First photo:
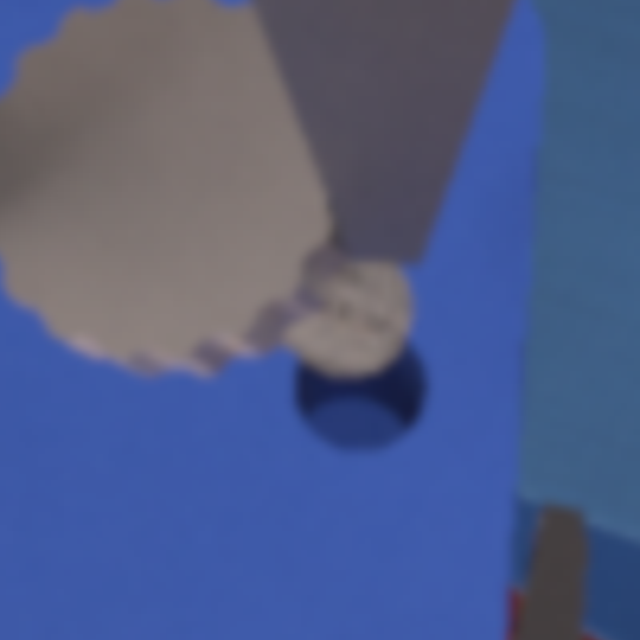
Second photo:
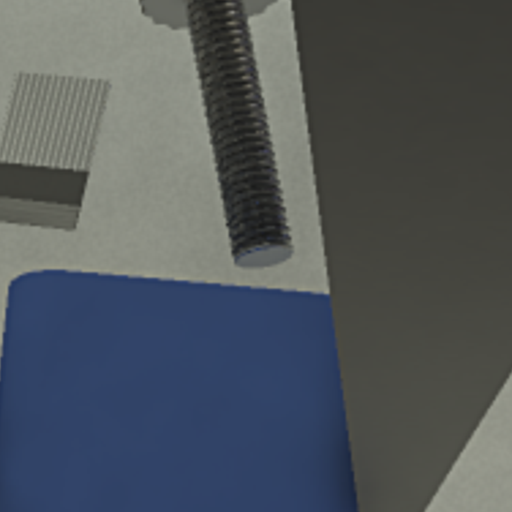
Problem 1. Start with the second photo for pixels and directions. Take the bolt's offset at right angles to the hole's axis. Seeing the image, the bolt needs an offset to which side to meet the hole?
The right
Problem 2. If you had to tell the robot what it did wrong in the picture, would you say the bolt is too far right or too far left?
I'd say it's too far left.
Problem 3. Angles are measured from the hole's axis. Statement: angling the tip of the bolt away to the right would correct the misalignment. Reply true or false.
false
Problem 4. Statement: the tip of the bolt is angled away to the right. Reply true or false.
true
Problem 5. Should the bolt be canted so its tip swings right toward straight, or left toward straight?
Left
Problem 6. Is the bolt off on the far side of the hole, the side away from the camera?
Yes
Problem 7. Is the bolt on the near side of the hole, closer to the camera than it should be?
No
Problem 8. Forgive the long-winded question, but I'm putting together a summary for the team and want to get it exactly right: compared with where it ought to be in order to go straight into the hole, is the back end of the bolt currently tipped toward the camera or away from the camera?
Toward
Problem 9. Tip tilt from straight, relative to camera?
4° away from the camera.
